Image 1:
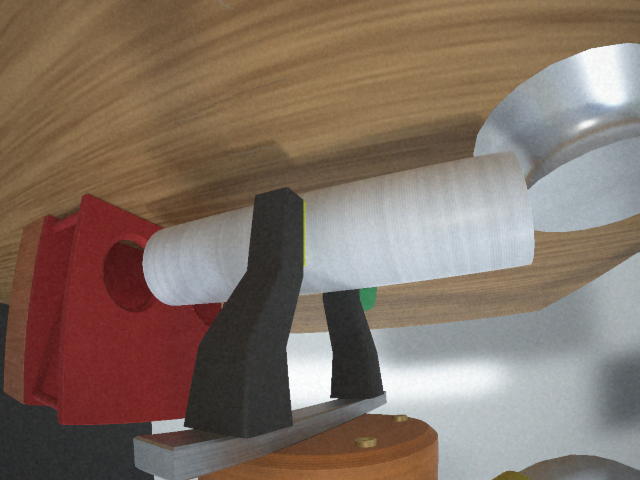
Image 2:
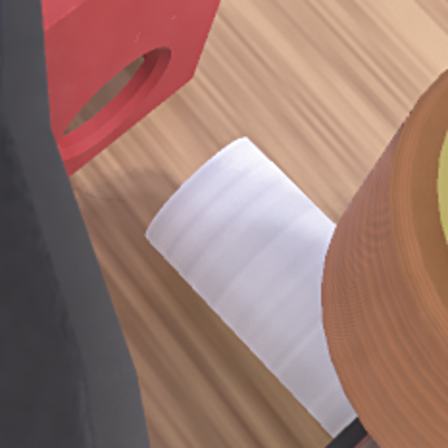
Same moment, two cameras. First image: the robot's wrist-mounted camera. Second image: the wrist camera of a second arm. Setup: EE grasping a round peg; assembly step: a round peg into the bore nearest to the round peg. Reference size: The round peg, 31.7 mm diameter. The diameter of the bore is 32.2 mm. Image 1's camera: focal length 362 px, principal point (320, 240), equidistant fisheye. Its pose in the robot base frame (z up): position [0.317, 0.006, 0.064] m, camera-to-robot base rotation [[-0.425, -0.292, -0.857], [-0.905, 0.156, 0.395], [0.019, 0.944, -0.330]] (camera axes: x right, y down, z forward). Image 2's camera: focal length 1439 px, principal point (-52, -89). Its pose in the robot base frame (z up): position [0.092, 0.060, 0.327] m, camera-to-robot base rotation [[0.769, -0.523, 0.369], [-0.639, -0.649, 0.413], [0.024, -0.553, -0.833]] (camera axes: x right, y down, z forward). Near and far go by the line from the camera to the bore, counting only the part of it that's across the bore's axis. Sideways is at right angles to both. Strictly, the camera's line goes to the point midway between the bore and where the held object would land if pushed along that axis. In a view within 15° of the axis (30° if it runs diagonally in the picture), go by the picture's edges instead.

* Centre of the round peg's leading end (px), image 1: (172, 266)
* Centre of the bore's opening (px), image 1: (134, 272)
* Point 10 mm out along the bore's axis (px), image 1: (147, 270)
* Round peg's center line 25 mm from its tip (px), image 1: (218, 259)
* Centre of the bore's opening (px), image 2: (114, 104)
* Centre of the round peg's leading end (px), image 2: (197, 188)
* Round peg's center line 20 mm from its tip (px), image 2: (262, 255)
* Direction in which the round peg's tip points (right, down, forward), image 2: [-0.64, -0.65, 0.41]
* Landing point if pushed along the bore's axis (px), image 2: (114, 103)
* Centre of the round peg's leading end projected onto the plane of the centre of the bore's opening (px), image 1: (134, 273)
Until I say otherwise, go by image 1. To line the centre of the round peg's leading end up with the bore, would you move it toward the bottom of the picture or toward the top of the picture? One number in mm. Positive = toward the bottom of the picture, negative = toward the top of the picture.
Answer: -0.1
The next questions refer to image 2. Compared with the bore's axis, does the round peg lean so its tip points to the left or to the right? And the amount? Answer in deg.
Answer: 0 degrees
